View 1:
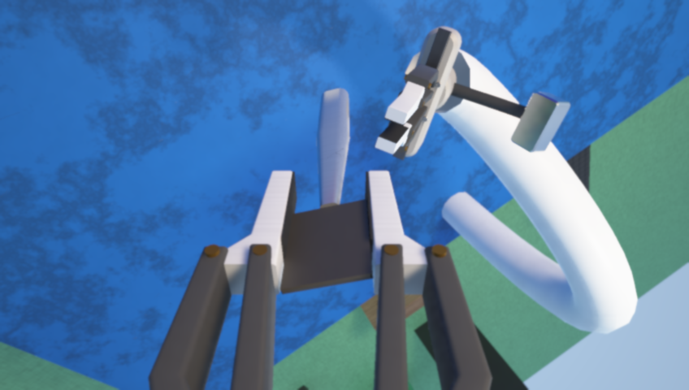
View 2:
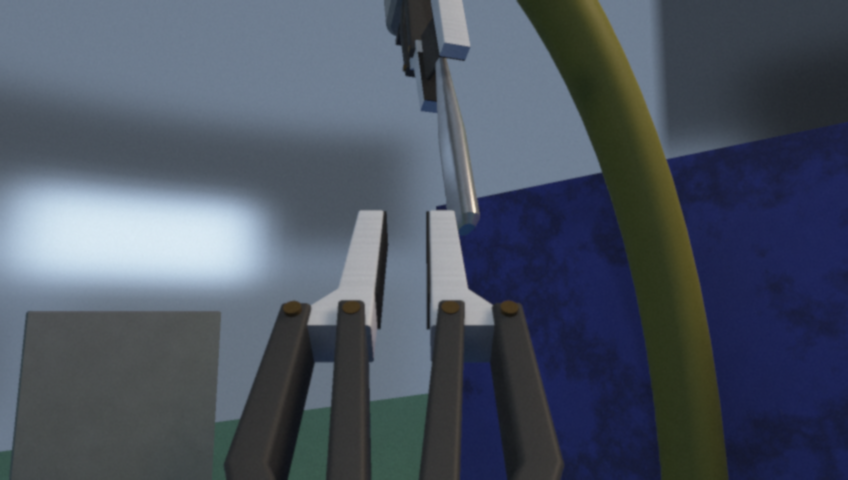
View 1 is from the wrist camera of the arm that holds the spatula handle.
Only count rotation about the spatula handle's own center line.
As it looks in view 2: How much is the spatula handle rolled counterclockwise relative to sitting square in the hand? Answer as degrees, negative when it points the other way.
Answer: -14

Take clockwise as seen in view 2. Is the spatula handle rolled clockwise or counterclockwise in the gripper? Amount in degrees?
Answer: Clockwise, 14°

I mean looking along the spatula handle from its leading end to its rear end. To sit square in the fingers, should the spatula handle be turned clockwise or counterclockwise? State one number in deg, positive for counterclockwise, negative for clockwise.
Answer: 14

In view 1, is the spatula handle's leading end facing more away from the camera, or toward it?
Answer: Away

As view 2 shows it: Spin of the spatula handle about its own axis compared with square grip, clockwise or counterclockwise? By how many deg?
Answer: Clockwise, 14°
